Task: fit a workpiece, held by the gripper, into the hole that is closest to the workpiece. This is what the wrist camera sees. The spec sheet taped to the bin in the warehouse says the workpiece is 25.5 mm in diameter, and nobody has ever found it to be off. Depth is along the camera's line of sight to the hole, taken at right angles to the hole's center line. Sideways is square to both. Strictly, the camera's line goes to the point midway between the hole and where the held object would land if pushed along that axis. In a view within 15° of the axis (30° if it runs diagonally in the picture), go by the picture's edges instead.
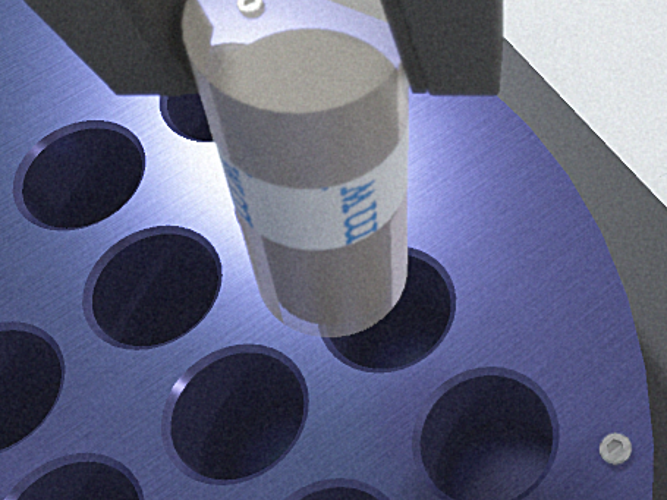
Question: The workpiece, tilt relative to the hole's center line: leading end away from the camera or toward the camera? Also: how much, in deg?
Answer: Away, 6°
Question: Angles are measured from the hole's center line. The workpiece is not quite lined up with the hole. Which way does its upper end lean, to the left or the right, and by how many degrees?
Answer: To the right, 9°
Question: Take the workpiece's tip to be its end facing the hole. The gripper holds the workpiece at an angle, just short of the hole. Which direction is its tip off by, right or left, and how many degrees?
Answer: Left, 9 degrees
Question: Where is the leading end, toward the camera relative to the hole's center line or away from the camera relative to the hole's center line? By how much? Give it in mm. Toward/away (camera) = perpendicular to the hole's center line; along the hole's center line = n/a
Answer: Toward, 9 mm
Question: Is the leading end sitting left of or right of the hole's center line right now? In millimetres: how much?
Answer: Left, 6 mm
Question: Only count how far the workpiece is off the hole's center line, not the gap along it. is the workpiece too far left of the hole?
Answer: yes
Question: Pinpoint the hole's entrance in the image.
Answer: (387, 307)
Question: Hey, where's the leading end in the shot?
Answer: (333, 271)
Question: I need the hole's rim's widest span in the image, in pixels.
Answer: 129 px
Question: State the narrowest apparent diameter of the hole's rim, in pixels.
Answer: 111 px
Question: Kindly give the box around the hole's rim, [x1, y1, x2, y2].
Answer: [324, 251, 449, 366]
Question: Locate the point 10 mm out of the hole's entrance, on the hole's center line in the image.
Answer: (376, 288)
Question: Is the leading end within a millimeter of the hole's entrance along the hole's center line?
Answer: No
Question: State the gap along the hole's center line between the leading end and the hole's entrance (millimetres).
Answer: 41 mm
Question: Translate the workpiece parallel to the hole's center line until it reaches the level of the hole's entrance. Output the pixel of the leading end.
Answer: (382, 354)
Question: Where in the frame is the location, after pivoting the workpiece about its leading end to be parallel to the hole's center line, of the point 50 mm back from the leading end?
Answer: (237, 111)
